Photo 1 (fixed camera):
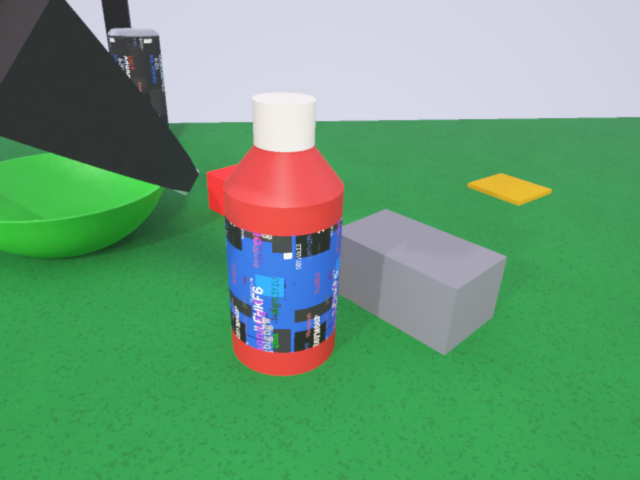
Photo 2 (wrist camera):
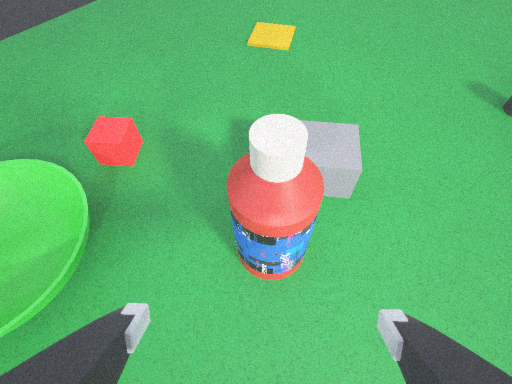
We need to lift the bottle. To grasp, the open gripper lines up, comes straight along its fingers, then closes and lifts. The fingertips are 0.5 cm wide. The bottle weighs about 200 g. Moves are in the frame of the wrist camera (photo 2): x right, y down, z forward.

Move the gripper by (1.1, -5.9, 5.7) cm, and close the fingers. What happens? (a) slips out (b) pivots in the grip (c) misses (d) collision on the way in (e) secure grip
e

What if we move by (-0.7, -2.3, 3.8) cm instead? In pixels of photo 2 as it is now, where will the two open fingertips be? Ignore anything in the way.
(164, 231) and (329, 234)
